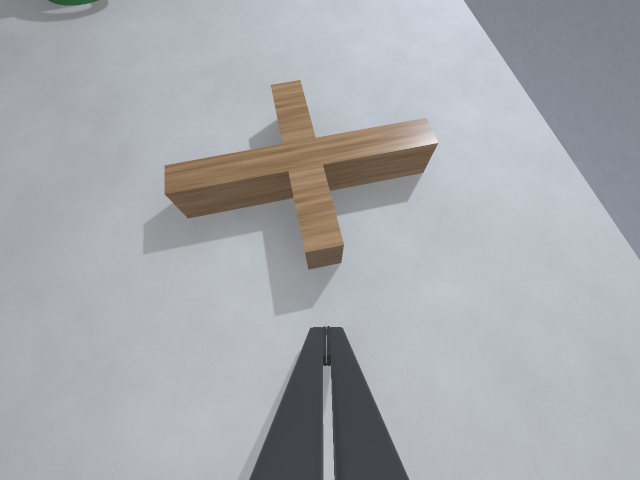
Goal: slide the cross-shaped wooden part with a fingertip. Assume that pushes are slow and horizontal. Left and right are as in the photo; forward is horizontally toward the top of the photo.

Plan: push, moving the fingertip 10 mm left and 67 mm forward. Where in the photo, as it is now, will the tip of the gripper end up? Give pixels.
(307, 212)

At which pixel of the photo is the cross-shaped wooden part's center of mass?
(304, 169)

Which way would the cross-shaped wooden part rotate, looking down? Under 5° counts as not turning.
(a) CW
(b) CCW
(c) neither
c

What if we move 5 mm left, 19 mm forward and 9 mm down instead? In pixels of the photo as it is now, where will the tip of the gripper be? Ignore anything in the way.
(316, 296)

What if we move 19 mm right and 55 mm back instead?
(373, 467)
